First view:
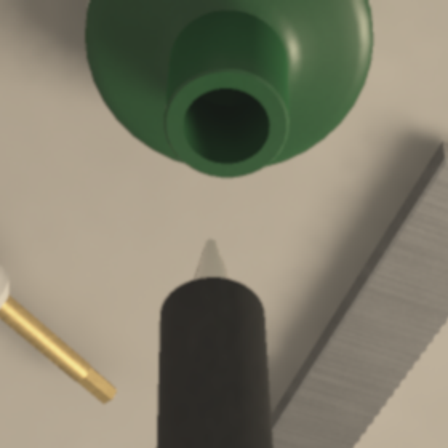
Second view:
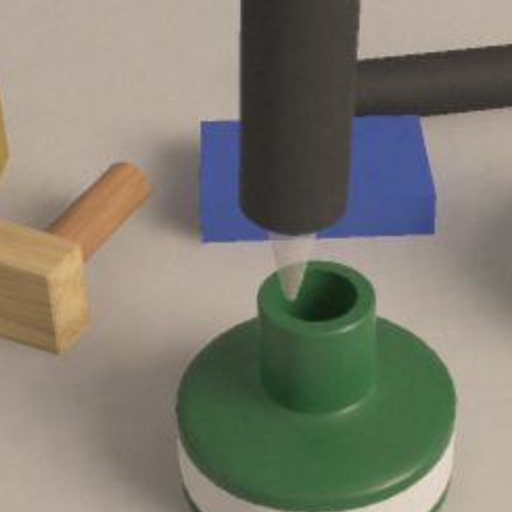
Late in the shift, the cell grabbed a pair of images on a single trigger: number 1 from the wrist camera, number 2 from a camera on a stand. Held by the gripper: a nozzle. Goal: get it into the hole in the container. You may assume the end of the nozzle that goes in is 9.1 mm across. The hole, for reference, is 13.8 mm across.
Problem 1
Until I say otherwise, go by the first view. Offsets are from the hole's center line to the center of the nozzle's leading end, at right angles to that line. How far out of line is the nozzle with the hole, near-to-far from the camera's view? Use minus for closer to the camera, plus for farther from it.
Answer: +14.3 mm
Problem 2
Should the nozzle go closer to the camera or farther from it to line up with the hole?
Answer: Closer
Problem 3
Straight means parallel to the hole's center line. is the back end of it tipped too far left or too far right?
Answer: right
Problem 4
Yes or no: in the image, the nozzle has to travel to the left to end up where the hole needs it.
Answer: No
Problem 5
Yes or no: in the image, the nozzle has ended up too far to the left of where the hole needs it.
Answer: Yes
